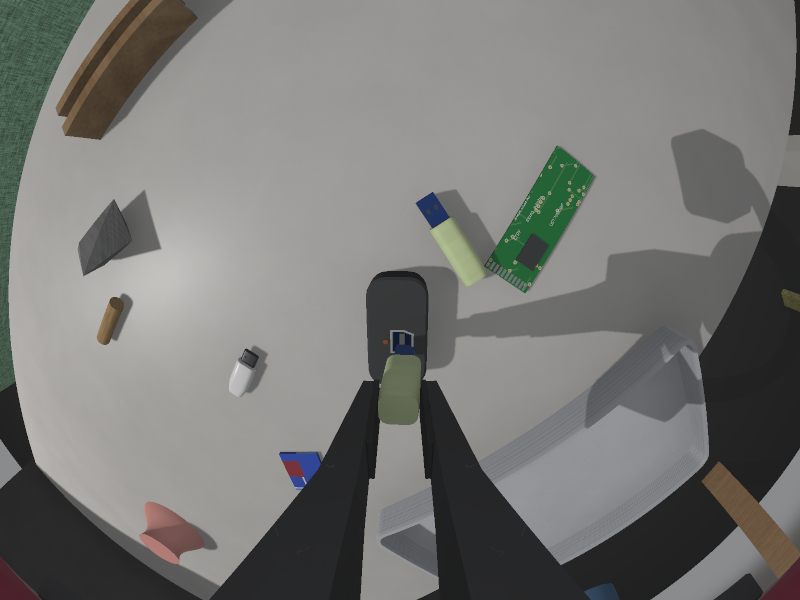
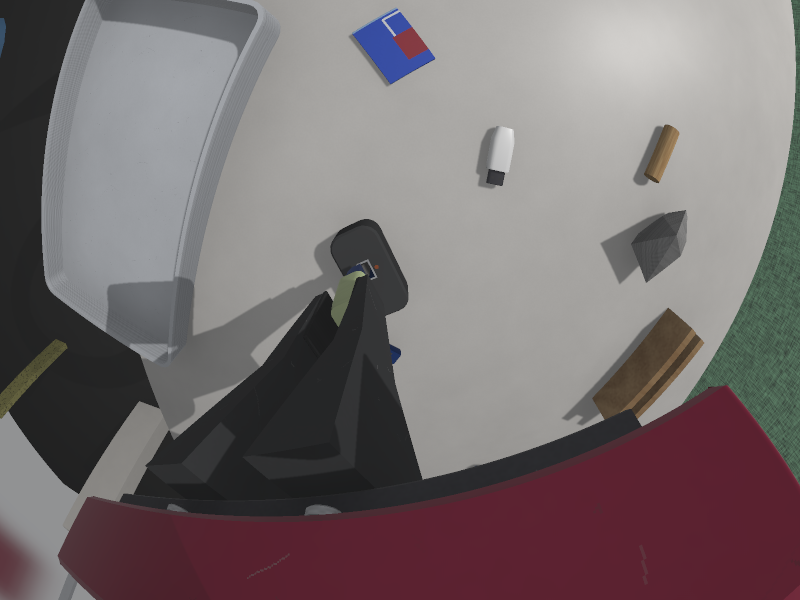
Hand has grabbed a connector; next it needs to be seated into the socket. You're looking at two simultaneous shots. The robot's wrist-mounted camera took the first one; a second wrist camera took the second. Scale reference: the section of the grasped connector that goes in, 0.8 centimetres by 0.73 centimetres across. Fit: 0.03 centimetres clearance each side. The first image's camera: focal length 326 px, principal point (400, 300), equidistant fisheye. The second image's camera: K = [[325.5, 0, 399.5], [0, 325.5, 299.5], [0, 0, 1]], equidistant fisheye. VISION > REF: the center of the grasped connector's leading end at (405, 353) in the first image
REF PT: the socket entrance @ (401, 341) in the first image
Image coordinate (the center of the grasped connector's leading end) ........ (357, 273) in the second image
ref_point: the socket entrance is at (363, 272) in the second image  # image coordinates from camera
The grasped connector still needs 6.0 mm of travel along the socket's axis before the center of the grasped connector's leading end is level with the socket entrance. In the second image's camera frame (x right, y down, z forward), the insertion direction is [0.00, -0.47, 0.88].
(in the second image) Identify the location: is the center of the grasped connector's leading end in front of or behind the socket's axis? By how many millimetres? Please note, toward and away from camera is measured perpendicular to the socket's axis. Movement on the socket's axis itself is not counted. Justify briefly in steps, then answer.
The second image: tip at (357, 273), socket at (363, 272)
The first image: tip at (405, 353), socket at (401, 341)
Let g be the gap along the axis, d the offset away from the second image's camera, and s the offset to the right in the second image
s ≈ -2.8 mm
In the second image it looks 1.5 mm out along the axis: 0.4 g + 0.91 d + 0.02 s = 1.5
In the first image it looks 4.6 mm out along the axis: 0.39 g - 0.72 d - 0.57 s = 4.6
Solving: g = 6.0 mm, d = -0.9 mm
=> 0.9 mm in front

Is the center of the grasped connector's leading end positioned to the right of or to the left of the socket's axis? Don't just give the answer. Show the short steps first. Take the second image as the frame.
Tip at (357, 273), socket at (363, 272)
Gap along the axis ≈ 6.0 mm
Pushed straight in, it lands at (358, 268)
Its miss has a component of 6.0 px to the left
Scale that way ≈ 2.1 px/mm
Offset = 6.0 / 2.1 = 2.9 mm
=> left

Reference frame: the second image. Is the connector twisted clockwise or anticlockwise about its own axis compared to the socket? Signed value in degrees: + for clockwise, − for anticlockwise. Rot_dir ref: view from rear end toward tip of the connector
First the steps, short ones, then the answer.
Across its tip, its midline runs from (350, 277) to (364, 270)
Matched to the socket, that would run from (350, 277) to (364, 270)
So it's rolled about 0°
=> 0
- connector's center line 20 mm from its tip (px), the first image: (402, 378)
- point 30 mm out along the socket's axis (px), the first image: (400, 377)
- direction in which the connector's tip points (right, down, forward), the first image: [0.07, -0.27, 0.96]
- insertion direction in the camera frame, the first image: [0.02, -0.26, 0.96]
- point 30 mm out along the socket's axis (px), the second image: (356, 302)
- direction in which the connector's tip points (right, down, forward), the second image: [-0.05, -0.45, 0.89]
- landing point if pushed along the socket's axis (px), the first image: (405, 347)
